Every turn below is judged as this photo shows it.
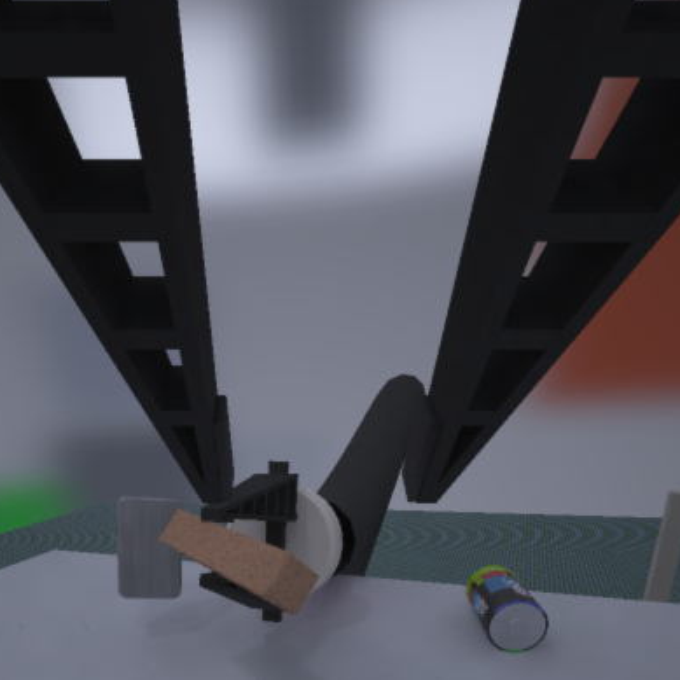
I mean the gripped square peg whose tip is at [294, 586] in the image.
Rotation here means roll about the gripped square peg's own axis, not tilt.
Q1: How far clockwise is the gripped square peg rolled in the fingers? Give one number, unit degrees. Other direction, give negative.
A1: 29.6

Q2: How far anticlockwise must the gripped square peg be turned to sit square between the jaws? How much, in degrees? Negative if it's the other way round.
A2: 29.6
